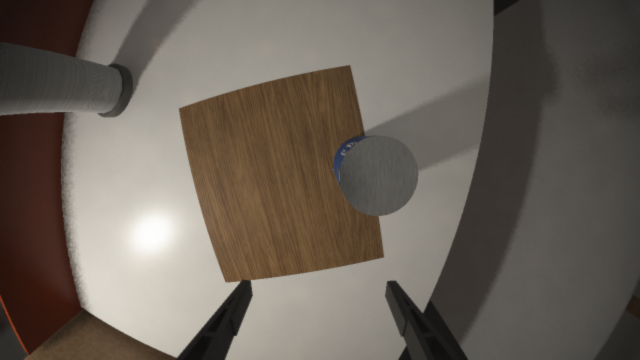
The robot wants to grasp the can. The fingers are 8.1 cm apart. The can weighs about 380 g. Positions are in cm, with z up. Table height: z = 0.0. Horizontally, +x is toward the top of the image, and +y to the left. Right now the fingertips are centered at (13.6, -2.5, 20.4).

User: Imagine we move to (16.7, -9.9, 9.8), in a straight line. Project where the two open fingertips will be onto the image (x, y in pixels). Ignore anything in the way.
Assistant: (354, 198) and (432, 198)

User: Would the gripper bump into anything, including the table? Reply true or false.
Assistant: true

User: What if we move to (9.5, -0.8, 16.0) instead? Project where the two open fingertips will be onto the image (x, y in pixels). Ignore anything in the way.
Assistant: (250, 298) and (347, 301)

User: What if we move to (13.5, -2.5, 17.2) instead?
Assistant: (262, 265) and (375, 266)

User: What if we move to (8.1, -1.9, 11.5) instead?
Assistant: (273, 284) and (354, 285)

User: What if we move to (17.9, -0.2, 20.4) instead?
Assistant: (207, 221) and (351, 224)
